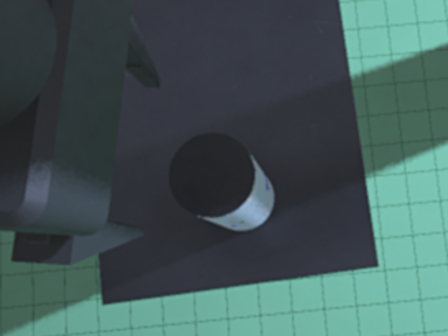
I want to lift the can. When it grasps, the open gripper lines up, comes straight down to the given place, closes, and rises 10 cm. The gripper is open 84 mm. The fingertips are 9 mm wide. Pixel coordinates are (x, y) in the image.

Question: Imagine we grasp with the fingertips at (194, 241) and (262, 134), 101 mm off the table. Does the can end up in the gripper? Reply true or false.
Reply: true
